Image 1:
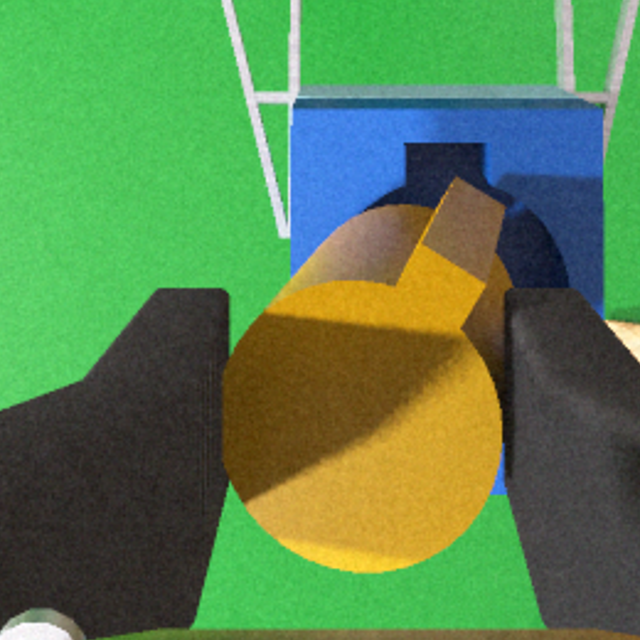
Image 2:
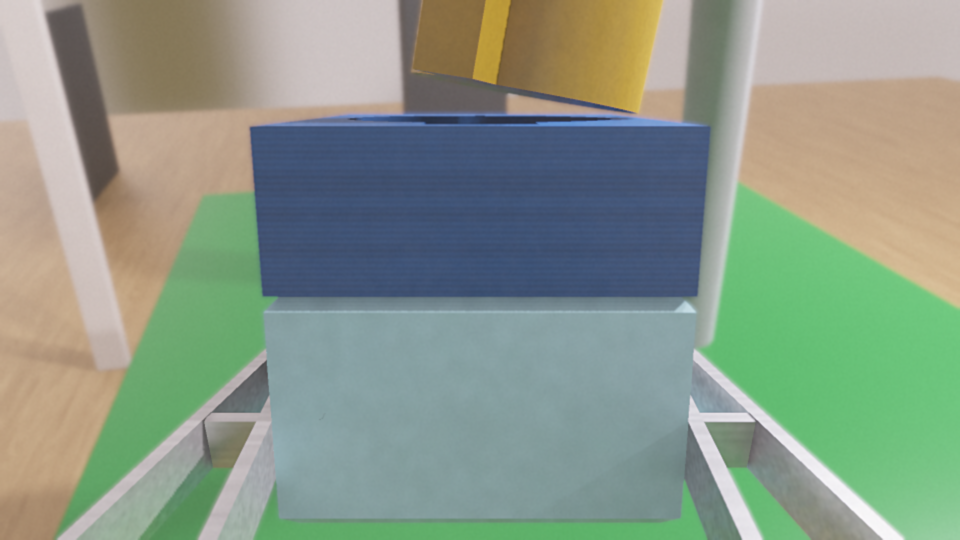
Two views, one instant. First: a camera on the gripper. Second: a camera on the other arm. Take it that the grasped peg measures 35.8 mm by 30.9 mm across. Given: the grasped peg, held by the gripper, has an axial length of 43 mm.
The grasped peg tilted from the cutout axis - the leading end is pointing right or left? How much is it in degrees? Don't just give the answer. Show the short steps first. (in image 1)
Leading end at (407, 315)
30 mm back along its center line: (374, 386)
If it were straight, that would be at (419, 383)
The difference has a component of 45.0 px left
At about 8.6 px/mm, that's 45.0 / 8.6 = 5.2 mm
Its rear end leans asin(5.2 / 30) = 10° that way, so its leading end points right
Answer: right, 10°
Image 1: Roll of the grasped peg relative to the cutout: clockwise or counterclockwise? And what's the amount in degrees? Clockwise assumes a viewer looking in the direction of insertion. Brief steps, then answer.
Across its leading end, its midline runs from (314, 256) to (501, 375)
Matched to the cutout, that would run from (300, 310) to (517, 320)
So it's rolled about 31° clockwise
Answer: clockwise, 31°
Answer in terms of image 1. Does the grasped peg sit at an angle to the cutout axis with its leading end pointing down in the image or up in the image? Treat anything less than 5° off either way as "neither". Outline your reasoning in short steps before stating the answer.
Leading end at (407, 315)
30 mm back along its center line: (374, 386)
If it were straight, that would be at (419, 383)
The difference has a component of 3.5 px down in the image
At about 8.68 px/mm, that's 3.5 / 8.68 = 0.4 mm
Its rear end leans asin(0.4 / 30) = 1° that way, so its leading end points up in the image
Answer: neither
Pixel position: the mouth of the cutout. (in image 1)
(447, 301)
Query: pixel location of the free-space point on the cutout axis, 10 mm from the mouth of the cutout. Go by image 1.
(453, 320)
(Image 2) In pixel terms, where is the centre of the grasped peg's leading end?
(524, 93)
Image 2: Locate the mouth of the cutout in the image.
(479, 118)
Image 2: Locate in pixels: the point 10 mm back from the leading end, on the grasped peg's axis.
(538, 16)
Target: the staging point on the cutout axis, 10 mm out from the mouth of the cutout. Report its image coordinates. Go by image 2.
(479, 40)
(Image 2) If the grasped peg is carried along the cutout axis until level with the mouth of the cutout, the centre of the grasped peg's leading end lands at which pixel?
(523, 118)
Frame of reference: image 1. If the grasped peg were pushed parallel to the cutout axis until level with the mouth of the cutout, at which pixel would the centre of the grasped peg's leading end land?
(405, 309)
